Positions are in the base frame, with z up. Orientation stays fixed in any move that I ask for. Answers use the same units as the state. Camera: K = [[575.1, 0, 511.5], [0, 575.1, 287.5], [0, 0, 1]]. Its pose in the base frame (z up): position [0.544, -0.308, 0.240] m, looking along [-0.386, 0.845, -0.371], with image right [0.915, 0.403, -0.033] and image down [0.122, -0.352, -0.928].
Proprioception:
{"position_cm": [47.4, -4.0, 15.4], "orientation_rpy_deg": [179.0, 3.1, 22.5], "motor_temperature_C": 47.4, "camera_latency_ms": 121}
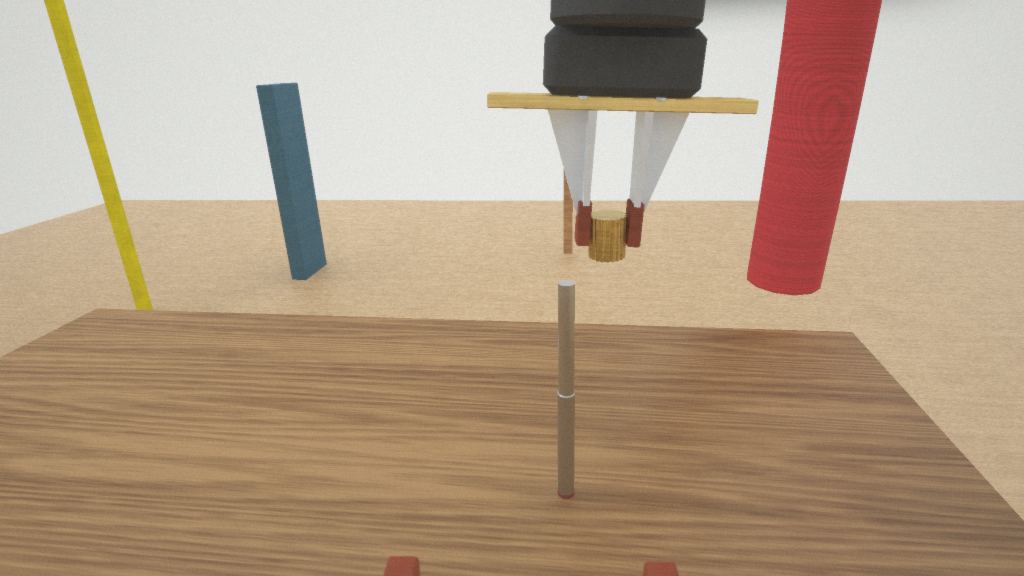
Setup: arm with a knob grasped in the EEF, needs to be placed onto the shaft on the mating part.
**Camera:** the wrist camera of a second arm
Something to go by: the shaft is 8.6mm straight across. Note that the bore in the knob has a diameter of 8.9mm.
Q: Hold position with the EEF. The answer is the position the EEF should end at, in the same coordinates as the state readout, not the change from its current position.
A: [47.4, -4.0, 15.4]
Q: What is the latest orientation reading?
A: [179.0, 3.1, 22.5]
